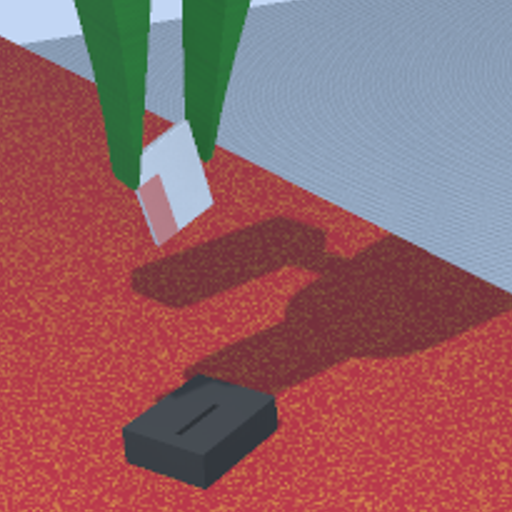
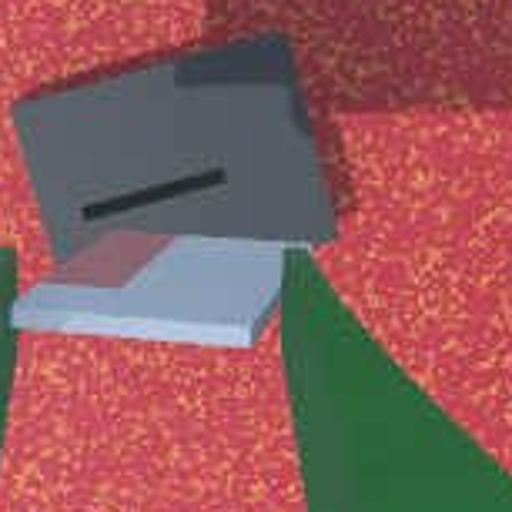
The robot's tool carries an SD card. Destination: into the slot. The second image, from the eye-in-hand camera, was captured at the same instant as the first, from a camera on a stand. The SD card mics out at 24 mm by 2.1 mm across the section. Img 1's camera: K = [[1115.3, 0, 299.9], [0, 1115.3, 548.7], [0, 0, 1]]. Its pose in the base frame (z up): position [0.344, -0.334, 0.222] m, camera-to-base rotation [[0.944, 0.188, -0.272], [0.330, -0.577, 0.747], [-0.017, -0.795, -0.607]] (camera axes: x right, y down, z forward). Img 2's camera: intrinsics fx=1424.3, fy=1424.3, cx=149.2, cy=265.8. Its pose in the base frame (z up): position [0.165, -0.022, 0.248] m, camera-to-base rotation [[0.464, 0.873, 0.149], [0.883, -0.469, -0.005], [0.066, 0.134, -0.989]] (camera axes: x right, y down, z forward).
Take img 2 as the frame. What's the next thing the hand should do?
Swing the SD card's rear end 20° right and 7° toward the top of the picture, pivoting on its leading end. Turn it 16° counterclockwise, as seen from its rear end. Move the SD card 1 mm left. Then push it straight in.
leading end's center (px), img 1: [184, 223]
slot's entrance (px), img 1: [198, 419]
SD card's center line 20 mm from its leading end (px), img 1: [167, 173]
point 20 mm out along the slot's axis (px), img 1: [194, 369]
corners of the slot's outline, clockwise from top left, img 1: [175, 433], [214, 403], [220, 405], [180, 435]
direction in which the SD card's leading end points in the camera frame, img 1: [0.18, 0.54, 0.82]
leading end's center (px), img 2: [209, 245]
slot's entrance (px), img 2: [154, 194]
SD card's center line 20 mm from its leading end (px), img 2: [161, 292]
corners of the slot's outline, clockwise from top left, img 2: [80, 207], [223, 167], [227, 182], [84, 222]
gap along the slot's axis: 72 mm
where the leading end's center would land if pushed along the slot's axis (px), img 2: [162, 192]
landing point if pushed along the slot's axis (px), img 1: [200, 417]
